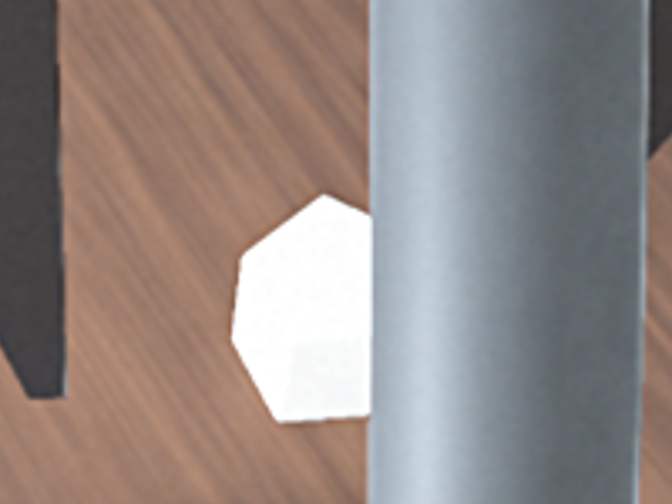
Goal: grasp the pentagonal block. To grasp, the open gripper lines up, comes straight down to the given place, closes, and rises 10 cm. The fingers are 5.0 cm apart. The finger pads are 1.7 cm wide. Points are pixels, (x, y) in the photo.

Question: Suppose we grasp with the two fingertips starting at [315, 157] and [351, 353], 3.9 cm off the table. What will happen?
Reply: The fingers miss it, and close on air.
